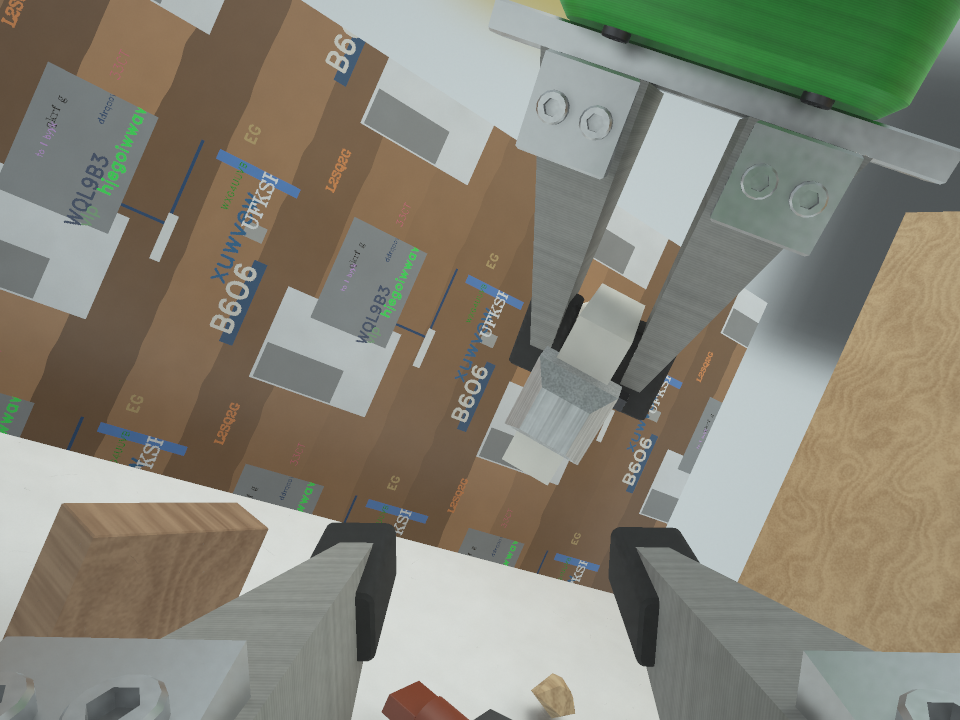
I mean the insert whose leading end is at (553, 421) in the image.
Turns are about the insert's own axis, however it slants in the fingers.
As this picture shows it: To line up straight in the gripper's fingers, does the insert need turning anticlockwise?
Yes
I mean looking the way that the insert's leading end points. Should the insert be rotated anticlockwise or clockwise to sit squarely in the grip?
Clockwise
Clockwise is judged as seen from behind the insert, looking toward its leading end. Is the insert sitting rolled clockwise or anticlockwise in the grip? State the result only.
Anticlockwise
